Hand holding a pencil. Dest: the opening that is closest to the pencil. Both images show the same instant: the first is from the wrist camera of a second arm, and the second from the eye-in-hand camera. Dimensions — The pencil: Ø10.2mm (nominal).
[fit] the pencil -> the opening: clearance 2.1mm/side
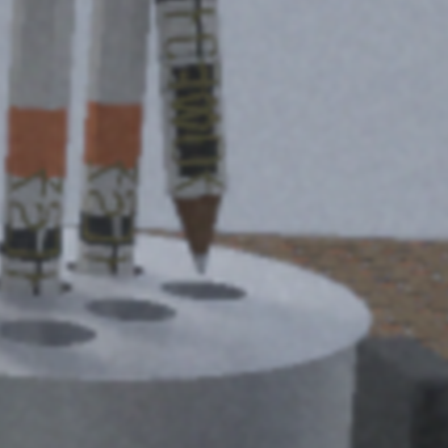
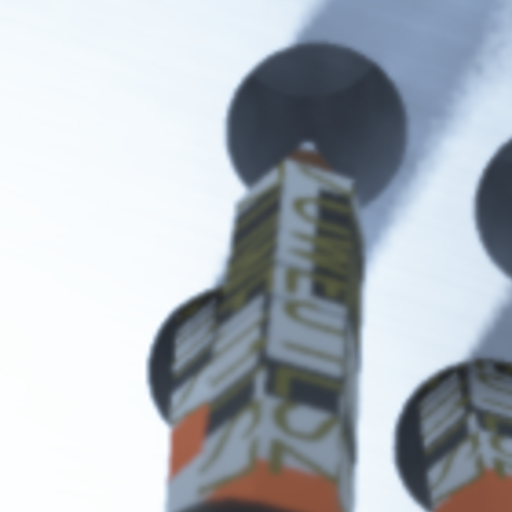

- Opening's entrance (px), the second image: (316, 131)
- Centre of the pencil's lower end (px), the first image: (201, 274)
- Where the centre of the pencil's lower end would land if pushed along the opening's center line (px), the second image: (306, 141)
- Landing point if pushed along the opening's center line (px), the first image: (200, 288)
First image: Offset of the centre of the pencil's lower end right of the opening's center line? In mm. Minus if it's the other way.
-1
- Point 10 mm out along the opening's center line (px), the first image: (208, 230)
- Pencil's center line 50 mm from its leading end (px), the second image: (280, 466)
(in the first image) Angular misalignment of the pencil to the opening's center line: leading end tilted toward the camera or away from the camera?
Toward
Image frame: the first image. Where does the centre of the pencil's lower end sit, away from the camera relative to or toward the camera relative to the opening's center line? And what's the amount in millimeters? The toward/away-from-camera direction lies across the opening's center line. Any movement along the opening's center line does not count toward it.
Away, 1 mm
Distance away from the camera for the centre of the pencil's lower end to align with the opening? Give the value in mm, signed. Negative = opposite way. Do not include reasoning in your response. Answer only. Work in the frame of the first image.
-1
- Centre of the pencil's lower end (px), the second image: (306, 149)
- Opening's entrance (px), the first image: (203, 290)
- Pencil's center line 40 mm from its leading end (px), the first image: (187, 29)
